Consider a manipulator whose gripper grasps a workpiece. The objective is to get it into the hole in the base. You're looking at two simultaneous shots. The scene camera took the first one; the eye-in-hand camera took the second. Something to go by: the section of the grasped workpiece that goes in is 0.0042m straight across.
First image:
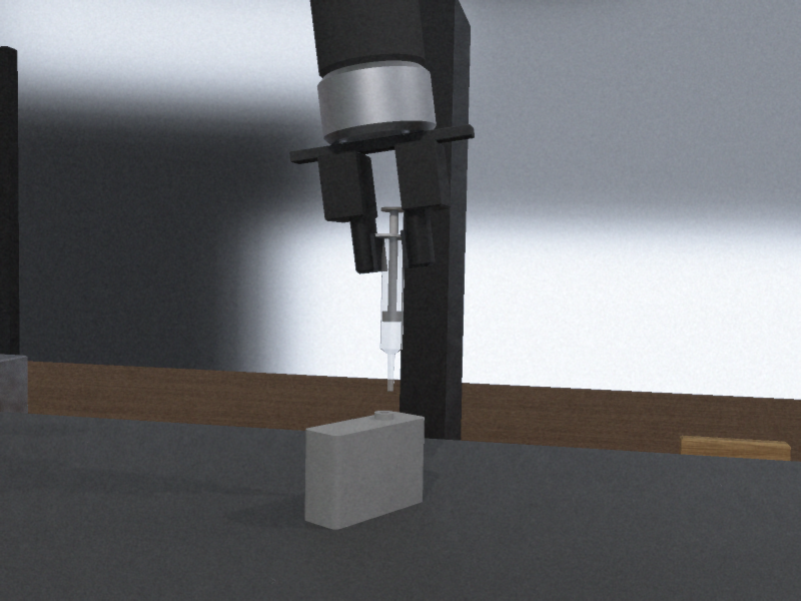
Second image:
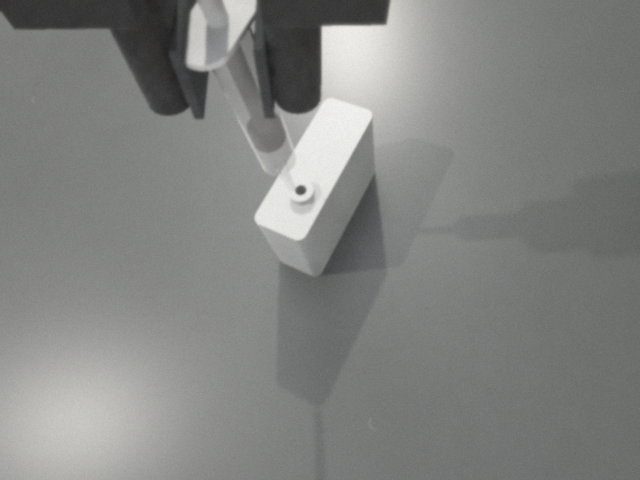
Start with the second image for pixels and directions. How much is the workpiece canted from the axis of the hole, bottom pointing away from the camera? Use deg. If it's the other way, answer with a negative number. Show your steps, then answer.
If it were straight, the workpiece would be seen about 32° from end-on
It's seen about 27° from end-on
Its upper end leans 32 - 27 = 5° nearer to the camera, so its bottom points further from the camera
Answer: 5

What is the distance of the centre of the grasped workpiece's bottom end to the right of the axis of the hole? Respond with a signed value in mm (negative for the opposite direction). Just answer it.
-3.5

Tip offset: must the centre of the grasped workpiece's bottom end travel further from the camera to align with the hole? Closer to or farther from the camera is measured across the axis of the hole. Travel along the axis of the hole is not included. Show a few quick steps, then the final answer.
The second image: bottom at (290,188), hole at (300,190)
The first image: bottom at (390,390), hole at (384,412)
Let g be the gap along the axis, d the offset away from the second image's camera, and s the offset to the right in the second image
s ≈ -3.5 mm
In the second image it looks 2.0 mm out along the axis: 0.52 g + 0.85 d + 0.02 s = 2.0
In the first image it looks 11.7 mm out along the axis: 0.98 g - 0.19 d - 0.02 s = 11.7
Solving: g = 11.0 mm, d = -4.3 mm
Answer: yes

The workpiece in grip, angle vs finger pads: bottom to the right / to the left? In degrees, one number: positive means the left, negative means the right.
-7
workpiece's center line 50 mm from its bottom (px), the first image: (392,300)
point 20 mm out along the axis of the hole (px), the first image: (385,375)
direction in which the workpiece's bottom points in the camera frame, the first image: [-0.02, 1.00, -0.03]
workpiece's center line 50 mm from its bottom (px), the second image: (259,115)
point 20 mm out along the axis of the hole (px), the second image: (291,164)
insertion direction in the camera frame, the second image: [0.14, 0.39, 0.91]
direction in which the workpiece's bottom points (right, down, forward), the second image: [0.12, 0.31, 0.94]
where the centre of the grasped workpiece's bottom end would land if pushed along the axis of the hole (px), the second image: (296,201)
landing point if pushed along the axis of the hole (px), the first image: (389,410)
